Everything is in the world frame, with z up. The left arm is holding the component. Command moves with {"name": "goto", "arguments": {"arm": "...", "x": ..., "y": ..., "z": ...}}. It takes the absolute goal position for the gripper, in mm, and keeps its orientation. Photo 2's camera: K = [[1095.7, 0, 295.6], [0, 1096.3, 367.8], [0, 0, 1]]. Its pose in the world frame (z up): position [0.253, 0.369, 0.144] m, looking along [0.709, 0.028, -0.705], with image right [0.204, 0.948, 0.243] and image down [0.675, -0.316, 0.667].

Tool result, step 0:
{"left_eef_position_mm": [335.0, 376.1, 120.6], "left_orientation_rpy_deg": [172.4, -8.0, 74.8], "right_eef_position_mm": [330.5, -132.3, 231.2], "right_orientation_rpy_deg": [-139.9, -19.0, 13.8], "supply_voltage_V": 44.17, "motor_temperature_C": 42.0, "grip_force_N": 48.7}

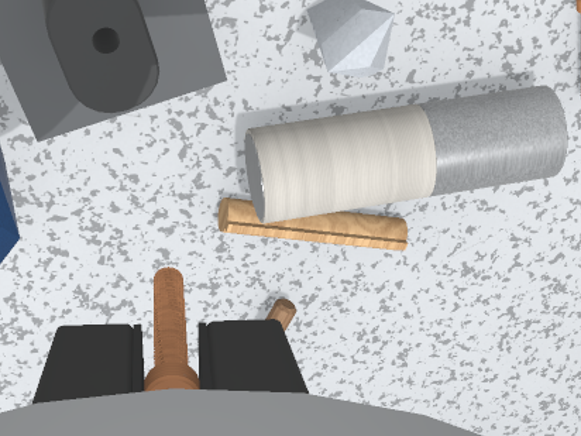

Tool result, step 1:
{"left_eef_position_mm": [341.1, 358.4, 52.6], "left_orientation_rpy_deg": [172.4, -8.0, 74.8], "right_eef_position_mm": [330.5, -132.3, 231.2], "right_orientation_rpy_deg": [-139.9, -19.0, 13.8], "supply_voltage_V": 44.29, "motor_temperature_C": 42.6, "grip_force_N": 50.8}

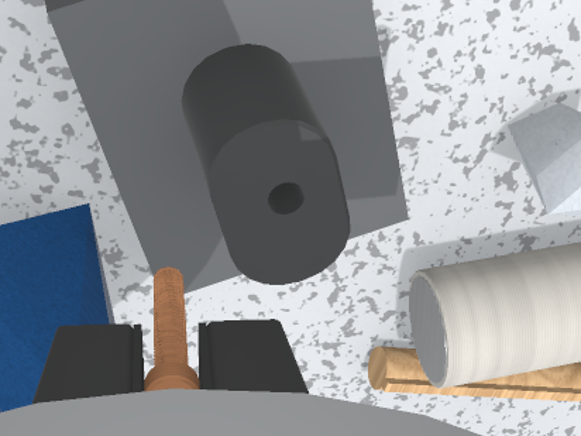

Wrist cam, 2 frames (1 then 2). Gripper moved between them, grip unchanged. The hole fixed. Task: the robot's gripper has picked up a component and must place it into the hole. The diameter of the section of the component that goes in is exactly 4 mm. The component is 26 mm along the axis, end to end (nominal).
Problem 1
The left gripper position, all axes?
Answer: [341.1, 358.4, 52.6]
